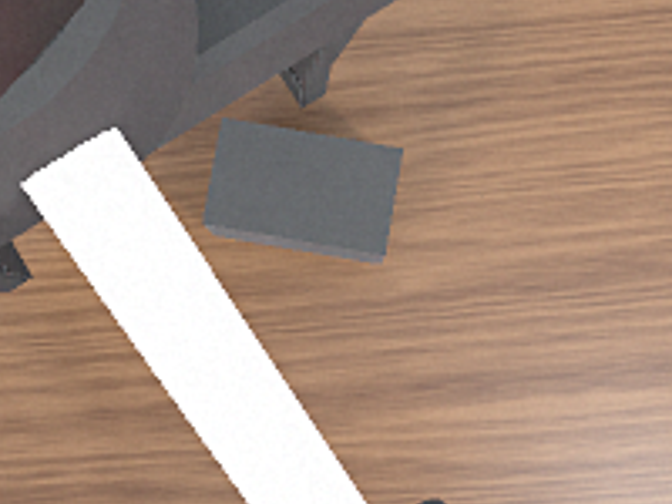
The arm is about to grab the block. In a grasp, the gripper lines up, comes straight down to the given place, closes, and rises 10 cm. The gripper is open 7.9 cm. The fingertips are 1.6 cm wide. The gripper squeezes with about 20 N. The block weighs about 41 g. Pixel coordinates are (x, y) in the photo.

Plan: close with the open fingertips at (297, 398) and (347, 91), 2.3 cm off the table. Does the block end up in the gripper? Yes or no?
Yes
